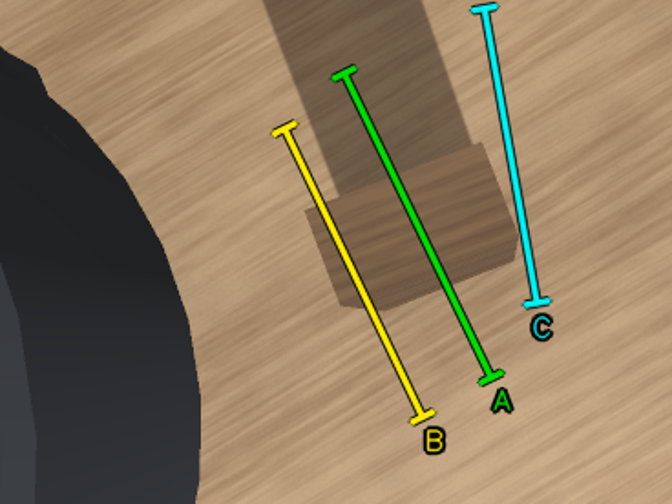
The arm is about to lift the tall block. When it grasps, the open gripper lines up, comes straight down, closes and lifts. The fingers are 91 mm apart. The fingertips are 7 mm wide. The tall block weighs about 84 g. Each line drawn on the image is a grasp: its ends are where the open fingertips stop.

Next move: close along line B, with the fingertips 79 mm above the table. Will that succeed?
Yes
